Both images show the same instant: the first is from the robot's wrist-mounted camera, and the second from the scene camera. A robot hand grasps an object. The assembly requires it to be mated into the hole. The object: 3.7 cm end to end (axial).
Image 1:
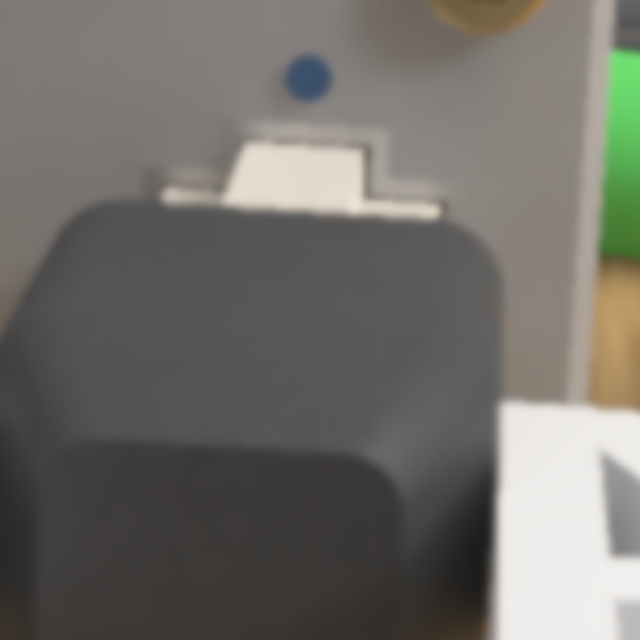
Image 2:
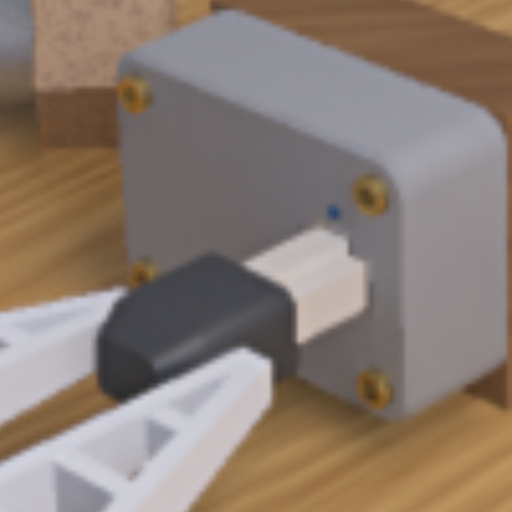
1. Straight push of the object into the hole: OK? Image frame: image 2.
Yes. It's lined up and straight, so guide it straight in.
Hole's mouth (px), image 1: [300, 272]
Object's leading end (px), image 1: [299, 269]
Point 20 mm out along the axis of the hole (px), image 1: [263, 418]
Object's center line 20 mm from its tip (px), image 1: [261, 413]
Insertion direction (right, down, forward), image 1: [0.01, -0.26, 0.97]
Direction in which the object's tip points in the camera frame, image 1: [0.01, -0.26, 0.97]
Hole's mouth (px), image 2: [336, 270]
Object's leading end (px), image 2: [335, 269]
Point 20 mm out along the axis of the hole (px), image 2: [226, 327]
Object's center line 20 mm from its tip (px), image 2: [224, 326]
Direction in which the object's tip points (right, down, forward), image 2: [0.72, -0.34, 0.61]
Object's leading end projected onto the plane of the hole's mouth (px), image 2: [336, 268]
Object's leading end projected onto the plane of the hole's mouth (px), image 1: [300, 268]
